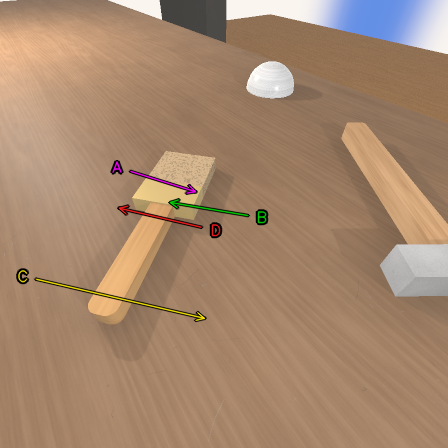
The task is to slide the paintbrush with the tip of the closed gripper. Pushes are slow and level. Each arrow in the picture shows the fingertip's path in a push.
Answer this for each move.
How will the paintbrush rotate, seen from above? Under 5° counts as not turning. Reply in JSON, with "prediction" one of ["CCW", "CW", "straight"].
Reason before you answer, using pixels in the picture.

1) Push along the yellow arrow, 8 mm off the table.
Center of mass: (166, 203)
Path: (36, 279) to (204, 318)
Looking along the push, its line passes 84 mm right of the center of mass.
Pushing on the right turns it counterclockwise.
Answer: {"prediction": "CCW"}
